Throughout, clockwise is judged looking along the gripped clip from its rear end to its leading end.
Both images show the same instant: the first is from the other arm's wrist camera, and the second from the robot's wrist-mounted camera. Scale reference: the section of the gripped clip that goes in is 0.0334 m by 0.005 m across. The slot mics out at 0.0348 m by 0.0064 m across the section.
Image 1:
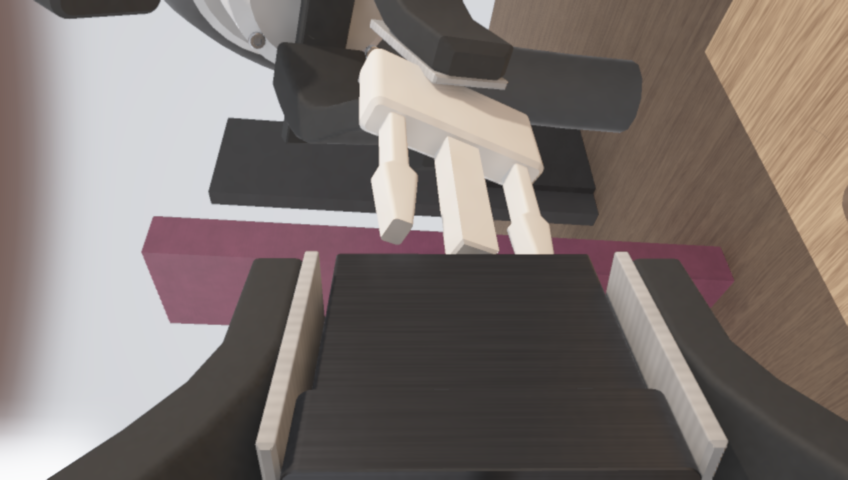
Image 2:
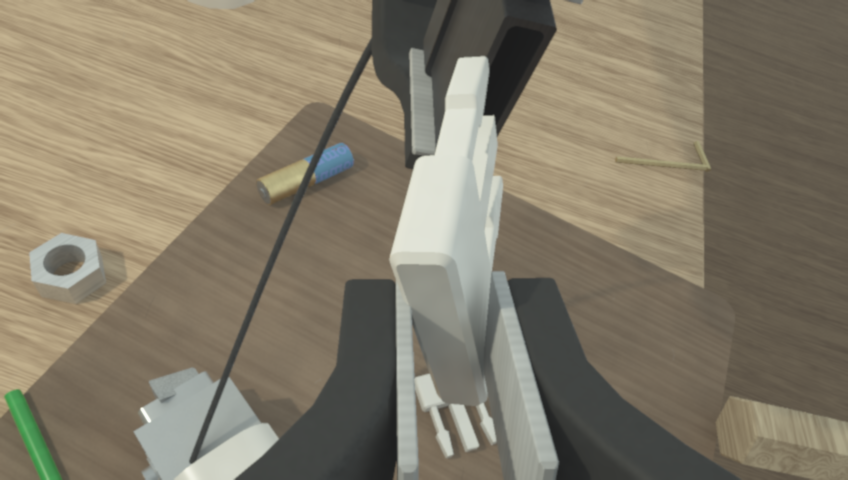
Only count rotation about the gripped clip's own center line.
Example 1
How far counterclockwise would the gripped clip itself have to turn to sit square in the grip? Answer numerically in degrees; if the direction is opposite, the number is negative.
-13
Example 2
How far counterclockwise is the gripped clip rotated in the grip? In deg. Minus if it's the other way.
+13
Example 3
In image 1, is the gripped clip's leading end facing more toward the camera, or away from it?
toward
